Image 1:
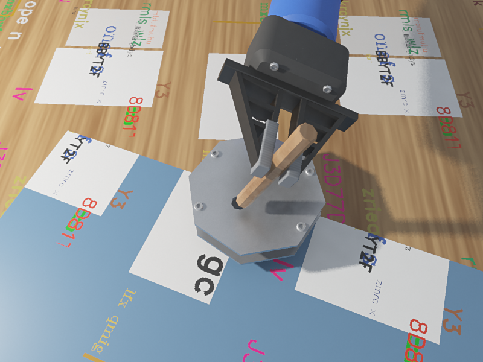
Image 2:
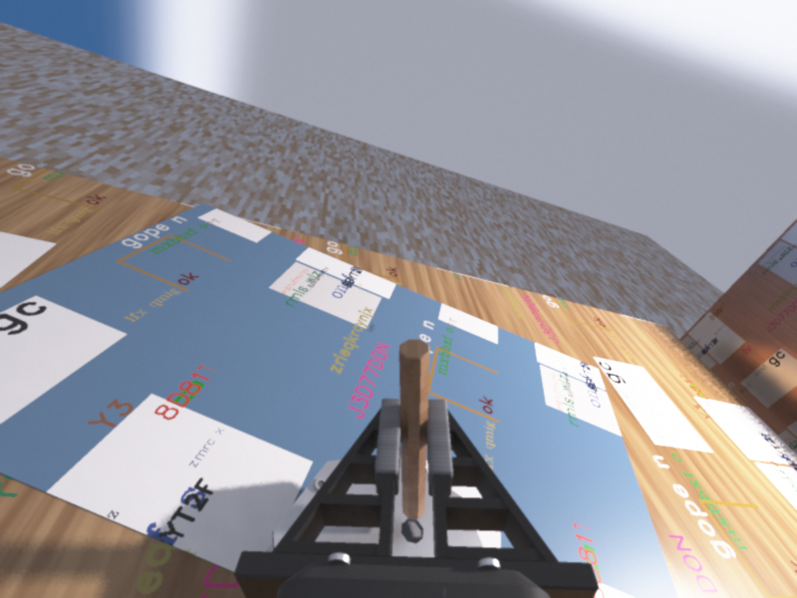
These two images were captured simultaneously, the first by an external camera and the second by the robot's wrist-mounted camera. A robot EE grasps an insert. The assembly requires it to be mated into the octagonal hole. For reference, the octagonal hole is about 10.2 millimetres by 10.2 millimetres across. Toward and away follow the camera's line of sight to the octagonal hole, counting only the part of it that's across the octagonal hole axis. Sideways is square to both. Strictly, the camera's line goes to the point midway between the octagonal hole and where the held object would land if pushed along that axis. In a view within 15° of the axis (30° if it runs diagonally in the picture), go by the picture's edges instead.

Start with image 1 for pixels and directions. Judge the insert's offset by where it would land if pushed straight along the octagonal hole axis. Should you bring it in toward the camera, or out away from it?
Out away from it

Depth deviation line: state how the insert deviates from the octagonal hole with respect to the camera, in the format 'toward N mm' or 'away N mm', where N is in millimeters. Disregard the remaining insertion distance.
toward 4.1 mm

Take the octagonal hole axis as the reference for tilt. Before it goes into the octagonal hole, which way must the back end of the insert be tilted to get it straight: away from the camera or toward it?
The back end must be tilted 5° away from the camera.

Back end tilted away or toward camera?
toward

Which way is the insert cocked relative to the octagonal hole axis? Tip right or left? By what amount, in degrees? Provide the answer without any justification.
19° left
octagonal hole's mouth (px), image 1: (239, 202)
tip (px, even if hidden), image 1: (243, 200)
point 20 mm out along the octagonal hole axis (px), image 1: (239, 188)
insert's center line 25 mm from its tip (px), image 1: (257, 186)
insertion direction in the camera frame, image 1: [0.00, 0.51, 0.86]
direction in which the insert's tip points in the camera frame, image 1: [-0.34, 0.40, 0.85]
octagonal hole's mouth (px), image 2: (412, 530)
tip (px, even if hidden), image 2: (413, 508)
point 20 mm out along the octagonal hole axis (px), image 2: (429, 507)
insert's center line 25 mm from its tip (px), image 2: (413, 473)
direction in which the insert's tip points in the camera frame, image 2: [0.02, 0.85, 0.53]
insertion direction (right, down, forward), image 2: [-0.33, 0.78, 0.53]
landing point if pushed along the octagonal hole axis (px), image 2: (405, 520)
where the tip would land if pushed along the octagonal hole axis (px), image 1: (243, 208)
